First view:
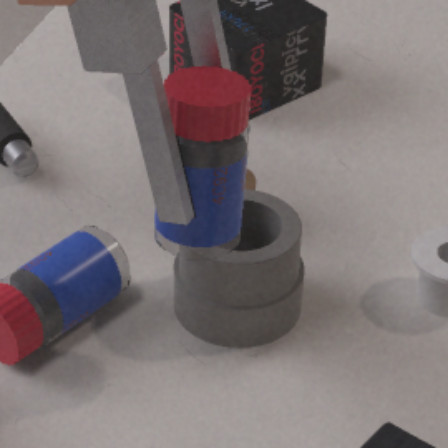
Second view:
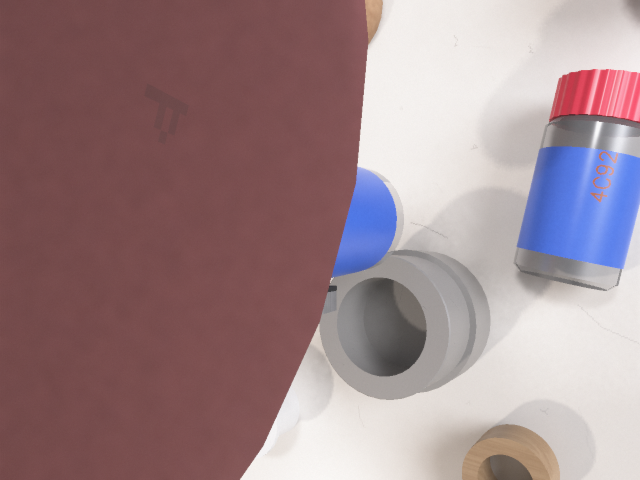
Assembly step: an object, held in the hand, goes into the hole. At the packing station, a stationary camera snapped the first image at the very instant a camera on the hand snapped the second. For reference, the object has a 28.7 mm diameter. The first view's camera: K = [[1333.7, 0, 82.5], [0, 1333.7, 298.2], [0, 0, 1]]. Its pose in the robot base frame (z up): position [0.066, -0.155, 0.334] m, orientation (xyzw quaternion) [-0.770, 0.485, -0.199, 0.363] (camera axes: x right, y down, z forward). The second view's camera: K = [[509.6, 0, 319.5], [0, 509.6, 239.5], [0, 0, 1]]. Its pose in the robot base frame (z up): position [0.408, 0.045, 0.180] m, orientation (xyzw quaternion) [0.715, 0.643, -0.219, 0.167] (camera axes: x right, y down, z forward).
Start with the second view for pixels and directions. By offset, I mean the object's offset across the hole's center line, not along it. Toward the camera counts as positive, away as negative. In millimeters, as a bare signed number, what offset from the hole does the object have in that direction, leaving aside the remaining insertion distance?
2.2
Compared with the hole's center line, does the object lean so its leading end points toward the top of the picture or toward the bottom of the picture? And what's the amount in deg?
up, 5°
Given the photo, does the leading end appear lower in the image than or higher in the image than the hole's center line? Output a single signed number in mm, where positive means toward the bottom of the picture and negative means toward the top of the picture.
-31.5
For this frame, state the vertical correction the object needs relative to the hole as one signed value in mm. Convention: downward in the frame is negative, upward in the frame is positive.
-31.5 mm
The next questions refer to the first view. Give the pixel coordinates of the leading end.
[196, 240]
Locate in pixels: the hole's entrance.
[240, 224]
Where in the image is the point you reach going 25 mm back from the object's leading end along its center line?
[200, 176]
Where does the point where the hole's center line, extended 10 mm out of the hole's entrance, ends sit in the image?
[241, 202]
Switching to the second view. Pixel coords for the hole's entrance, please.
[379, 326]
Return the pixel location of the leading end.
[359, 219]
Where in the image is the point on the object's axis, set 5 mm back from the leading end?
[350, 219]
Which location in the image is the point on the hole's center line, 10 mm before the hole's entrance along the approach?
[364, 330]
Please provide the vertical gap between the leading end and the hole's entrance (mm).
14.8 mm
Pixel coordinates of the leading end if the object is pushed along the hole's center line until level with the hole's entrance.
[381, 222]
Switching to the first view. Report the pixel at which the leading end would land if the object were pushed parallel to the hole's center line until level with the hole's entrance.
[196, 273]
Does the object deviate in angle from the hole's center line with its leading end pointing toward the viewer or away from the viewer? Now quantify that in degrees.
toward, 5°
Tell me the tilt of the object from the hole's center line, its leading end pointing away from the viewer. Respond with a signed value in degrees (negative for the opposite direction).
-5
